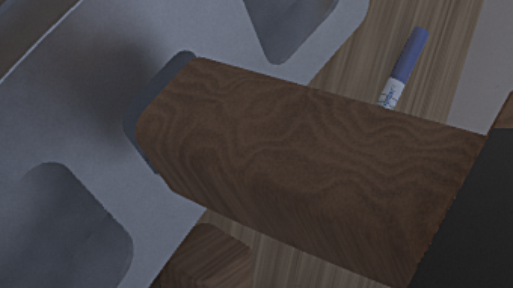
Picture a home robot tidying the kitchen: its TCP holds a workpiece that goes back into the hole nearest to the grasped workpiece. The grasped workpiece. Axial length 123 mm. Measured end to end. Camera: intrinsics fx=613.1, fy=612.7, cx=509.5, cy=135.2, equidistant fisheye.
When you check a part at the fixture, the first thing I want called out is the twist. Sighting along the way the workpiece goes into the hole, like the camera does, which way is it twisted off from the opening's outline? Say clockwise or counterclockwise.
clockwise
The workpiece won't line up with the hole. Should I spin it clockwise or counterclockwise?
Spin it 3° counterclockwise.
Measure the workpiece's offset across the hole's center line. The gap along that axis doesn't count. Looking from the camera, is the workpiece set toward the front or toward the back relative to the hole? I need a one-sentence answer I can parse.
It is set toward the front.
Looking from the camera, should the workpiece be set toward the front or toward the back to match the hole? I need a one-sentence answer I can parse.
It should be set toward the back.
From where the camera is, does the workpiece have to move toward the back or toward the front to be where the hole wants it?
back
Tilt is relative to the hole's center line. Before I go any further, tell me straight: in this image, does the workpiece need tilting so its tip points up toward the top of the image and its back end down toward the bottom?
Yes
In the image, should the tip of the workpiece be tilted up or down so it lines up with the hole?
up
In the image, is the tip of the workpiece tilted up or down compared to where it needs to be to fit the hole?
down
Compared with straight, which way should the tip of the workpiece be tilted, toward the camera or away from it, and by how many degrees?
Toward the camera, 2°
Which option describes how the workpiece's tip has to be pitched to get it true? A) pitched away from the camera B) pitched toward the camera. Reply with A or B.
B
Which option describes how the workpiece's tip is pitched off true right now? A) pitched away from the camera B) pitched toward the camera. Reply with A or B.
A
